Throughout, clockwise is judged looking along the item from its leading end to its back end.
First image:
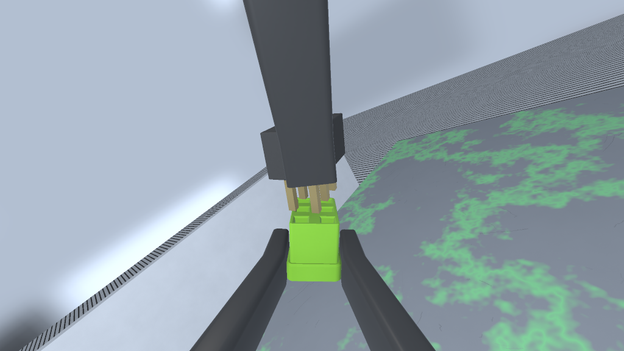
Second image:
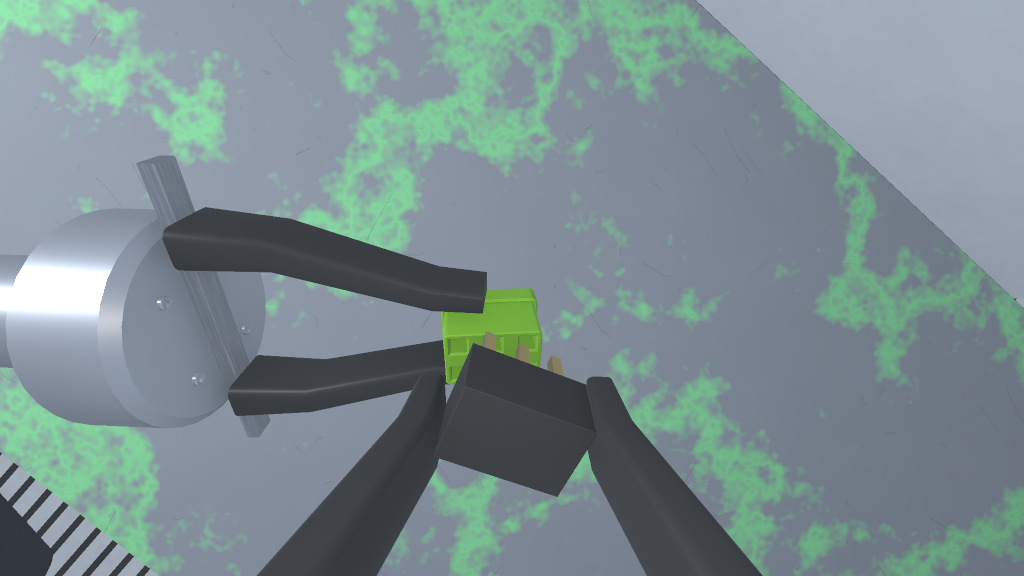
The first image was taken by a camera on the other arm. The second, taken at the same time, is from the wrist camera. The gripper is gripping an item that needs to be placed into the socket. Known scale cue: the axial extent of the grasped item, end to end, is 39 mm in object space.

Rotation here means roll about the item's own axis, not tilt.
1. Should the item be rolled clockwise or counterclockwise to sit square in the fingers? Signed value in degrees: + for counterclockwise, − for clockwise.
-22

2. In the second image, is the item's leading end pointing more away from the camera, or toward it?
away
